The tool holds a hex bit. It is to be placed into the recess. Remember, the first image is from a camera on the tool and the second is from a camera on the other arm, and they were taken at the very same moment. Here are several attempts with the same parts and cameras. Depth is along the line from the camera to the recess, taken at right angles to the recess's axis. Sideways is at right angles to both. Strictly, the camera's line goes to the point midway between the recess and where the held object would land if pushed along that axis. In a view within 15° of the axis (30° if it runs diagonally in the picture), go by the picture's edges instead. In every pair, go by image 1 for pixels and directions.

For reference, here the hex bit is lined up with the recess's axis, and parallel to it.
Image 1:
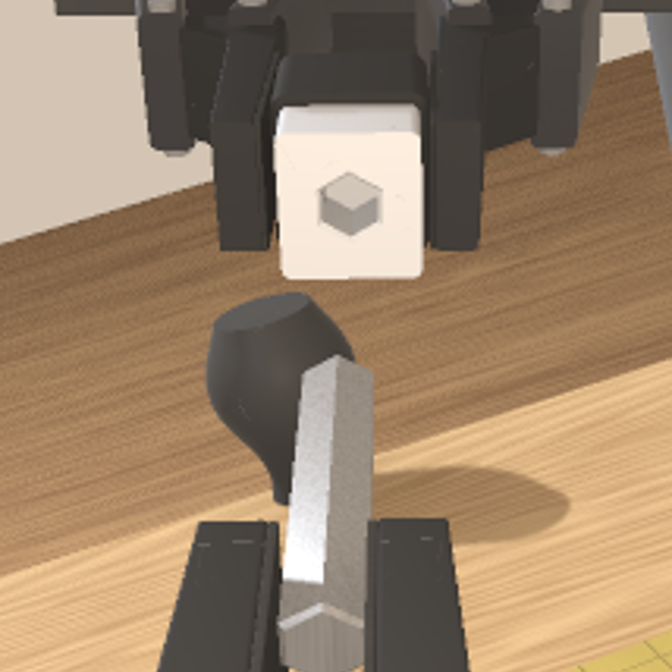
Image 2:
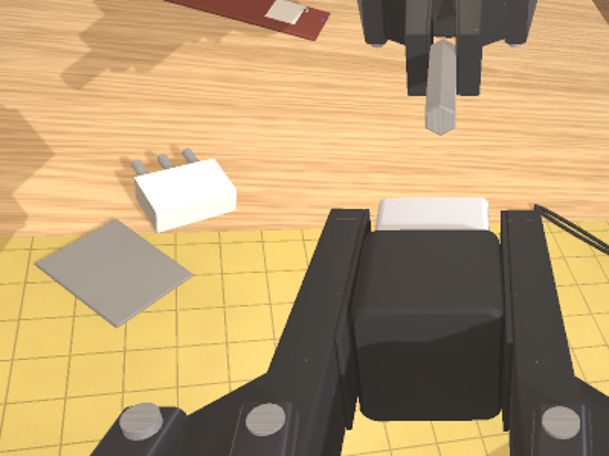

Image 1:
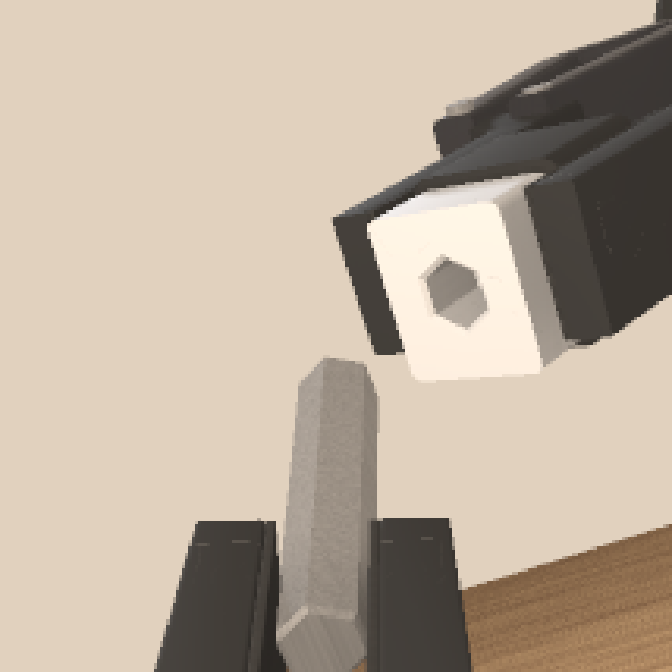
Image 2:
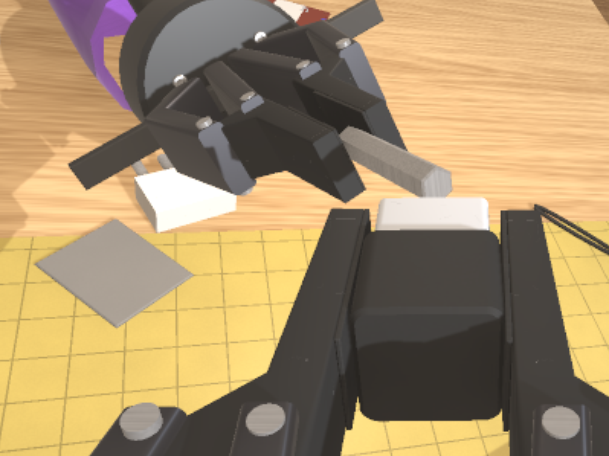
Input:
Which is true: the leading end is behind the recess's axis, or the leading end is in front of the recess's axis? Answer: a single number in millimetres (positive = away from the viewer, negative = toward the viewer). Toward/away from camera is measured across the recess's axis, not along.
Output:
+1
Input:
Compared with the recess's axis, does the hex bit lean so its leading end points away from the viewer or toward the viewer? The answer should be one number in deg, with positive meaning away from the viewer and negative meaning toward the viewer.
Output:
+27
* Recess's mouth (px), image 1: (453, 296)
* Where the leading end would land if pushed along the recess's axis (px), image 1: (457, 309)
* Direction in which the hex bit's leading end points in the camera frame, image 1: [-0.02, -0.54, 0.84]
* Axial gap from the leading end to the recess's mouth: 24 mm
